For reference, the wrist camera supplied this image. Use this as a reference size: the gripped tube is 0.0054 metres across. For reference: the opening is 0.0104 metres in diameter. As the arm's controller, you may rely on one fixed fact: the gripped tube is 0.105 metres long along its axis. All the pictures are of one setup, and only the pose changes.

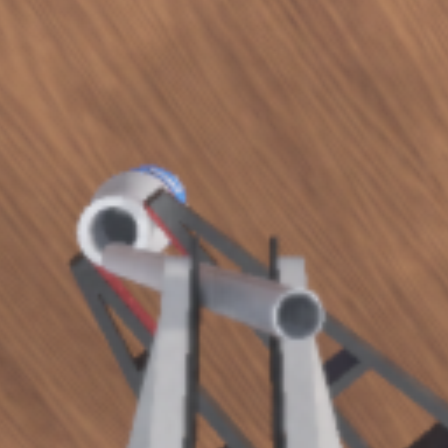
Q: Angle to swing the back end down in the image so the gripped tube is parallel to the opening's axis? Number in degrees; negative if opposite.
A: 2
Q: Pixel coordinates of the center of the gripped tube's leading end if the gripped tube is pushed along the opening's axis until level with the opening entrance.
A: (128, 244)
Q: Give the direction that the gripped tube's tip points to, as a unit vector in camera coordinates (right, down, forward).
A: [-0.26, 0.10, 0.96]

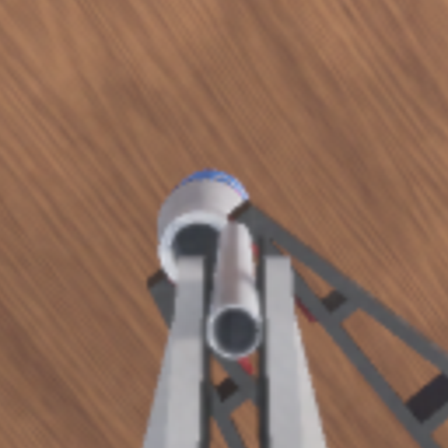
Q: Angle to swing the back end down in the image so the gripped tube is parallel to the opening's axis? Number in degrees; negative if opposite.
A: 0
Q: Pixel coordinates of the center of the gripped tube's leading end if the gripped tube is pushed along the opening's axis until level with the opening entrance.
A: (234, 236)
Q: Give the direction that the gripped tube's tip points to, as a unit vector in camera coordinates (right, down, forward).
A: [0.00, 0.06, 1.00]

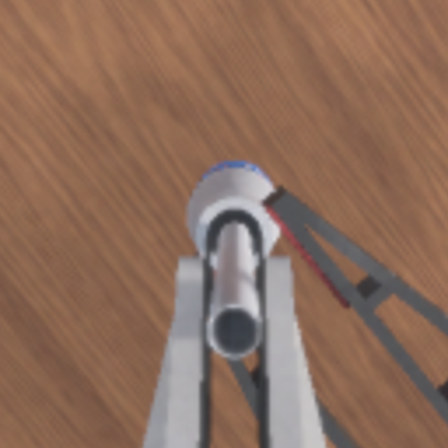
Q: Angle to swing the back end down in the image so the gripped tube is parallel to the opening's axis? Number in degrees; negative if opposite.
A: 0
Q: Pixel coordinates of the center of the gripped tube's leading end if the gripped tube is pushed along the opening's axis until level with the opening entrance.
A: (234, 236)
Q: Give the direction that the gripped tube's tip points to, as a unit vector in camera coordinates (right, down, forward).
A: [0.00, 0.06, 1.00]

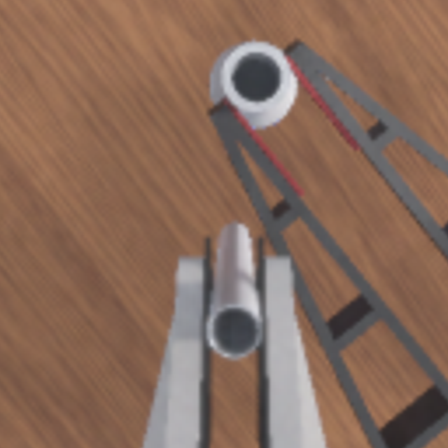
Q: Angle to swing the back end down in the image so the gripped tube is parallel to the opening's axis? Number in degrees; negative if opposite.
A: 0
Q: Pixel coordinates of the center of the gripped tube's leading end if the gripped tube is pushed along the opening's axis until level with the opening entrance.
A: (234, 225)
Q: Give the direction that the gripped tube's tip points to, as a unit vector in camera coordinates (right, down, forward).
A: [0.00, 0.06, 1.00]

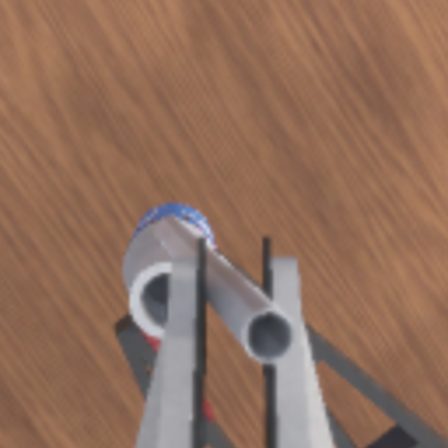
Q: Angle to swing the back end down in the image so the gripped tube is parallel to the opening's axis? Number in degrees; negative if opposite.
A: -1
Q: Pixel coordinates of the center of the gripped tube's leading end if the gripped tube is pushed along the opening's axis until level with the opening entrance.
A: (170, 227)
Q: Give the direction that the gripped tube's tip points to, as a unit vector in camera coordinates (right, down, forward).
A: [-0.14, 0.04, 0.99]

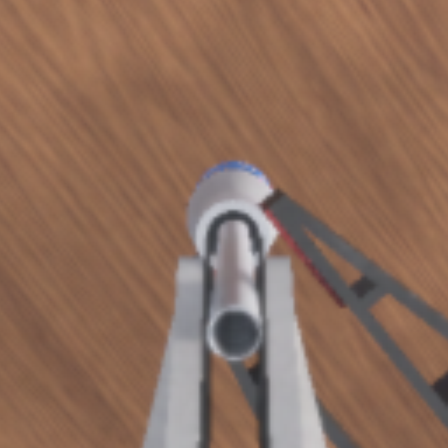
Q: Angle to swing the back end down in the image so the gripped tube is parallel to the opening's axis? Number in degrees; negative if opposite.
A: 0
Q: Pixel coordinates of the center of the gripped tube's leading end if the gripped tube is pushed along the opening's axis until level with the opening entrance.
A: (233, 229)
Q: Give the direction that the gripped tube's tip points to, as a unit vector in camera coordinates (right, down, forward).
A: [0.00, 0.05, 1.00]

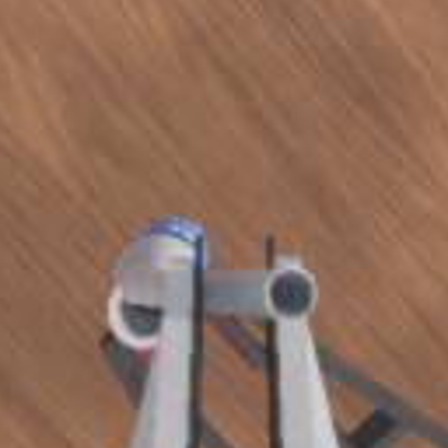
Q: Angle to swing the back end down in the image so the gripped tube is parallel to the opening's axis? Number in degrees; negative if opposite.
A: 7
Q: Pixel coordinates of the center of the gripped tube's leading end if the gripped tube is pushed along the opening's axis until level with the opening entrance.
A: (145, 271)
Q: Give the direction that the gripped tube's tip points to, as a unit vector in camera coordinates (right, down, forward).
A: [-0.22, 0.18, 0.96]

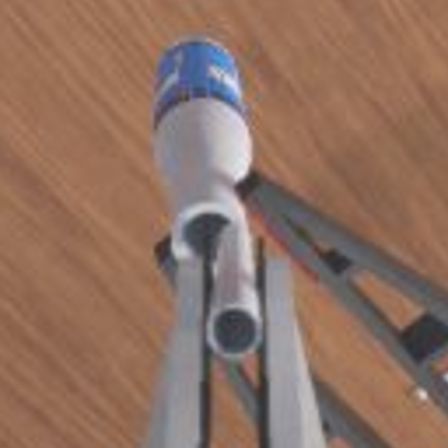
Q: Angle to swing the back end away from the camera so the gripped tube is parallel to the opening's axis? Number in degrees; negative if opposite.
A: 18
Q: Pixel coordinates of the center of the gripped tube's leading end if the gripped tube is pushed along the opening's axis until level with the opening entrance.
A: (234, 235)
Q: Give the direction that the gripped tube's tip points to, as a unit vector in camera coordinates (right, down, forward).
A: [0.00, 0.06, 1.00]
